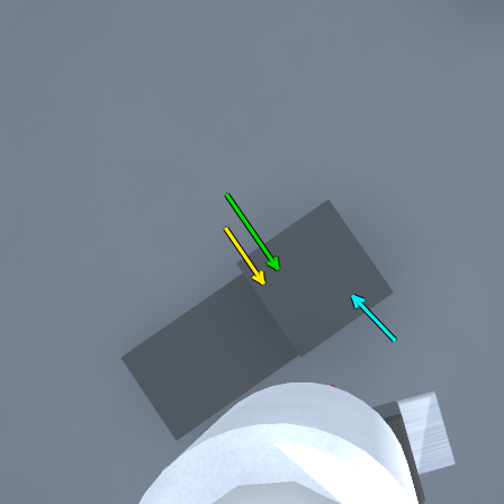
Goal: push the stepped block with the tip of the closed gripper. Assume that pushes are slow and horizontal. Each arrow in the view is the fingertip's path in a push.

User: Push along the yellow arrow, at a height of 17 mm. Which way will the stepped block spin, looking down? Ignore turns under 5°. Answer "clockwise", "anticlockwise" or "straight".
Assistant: anticlockwise
